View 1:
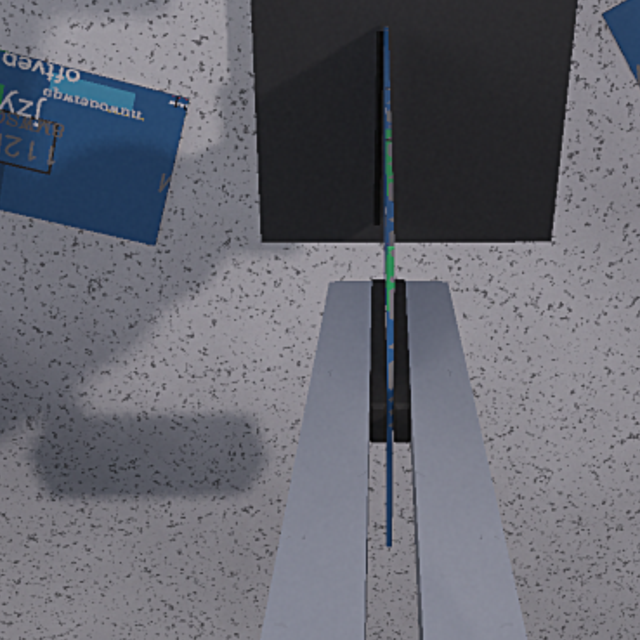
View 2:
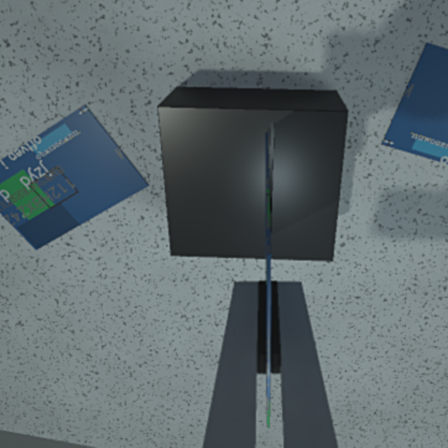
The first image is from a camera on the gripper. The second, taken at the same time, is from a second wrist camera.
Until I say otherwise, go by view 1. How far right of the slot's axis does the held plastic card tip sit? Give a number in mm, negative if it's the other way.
2.0
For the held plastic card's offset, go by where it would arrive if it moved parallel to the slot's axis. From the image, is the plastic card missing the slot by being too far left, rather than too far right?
No
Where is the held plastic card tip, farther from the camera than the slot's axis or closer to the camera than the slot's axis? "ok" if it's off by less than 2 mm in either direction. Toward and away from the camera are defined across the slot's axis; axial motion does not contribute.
Closer
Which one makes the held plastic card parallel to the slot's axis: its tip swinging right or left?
Left
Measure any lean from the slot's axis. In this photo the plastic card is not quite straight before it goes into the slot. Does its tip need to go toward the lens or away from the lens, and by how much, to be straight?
Away from the lens, 2°
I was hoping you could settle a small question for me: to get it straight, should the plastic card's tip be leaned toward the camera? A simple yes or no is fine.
No
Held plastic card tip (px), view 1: (386,128)
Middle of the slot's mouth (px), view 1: (378,133)
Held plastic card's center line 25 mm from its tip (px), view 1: (386,179)
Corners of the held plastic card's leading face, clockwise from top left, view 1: (384,32), (388,32), (387,214), (384,214)
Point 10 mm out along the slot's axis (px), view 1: (379,150)
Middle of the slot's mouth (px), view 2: (270,180)
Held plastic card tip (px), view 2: (266,190)
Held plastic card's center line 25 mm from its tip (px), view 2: (266,219)
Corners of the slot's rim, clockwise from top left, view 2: (270,123), (274,123), (271,231), (267,231)
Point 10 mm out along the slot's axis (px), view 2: (270,191)
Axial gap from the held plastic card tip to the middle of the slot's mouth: 3.3 mm
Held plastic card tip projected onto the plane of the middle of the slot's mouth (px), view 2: (266,186)
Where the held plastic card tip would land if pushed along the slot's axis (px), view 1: (385,122)
